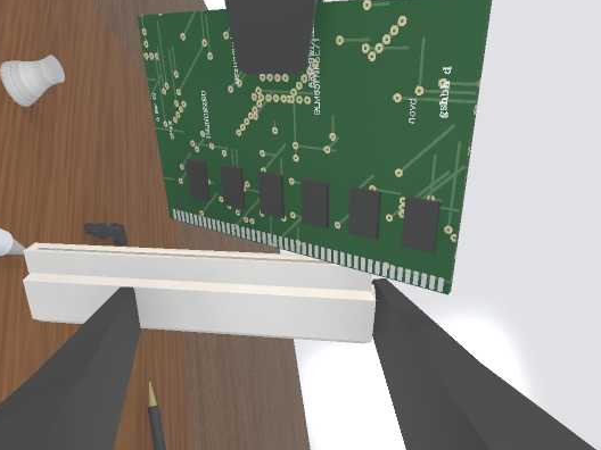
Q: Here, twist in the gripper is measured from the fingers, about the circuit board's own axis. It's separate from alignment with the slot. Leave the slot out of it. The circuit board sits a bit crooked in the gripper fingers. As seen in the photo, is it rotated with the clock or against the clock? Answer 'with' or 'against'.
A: with

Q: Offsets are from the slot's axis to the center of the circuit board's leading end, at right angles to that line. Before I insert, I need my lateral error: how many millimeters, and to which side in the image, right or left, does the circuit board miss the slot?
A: 26 mm, right

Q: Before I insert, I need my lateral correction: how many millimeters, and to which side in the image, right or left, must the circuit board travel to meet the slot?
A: 26 mm, left

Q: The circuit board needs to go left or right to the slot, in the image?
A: Left

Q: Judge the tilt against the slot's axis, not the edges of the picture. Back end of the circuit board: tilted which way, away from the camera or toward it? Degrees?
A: Toward the camera, 2.3°

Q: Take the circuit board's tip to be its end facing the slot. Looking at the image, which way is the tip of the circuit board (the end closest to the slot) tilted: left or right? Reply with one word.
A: right

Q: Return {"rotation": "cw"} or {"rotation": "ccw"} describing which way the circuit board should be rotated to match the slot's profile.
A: {"rotation": "ccw"}

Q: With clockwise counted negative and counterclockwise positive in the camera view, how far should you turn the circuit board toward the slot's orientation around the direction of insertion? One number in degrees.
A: +30.7°

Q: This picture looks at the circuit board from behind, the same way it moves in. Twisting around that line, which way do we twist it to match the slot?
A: Counterclockwise.
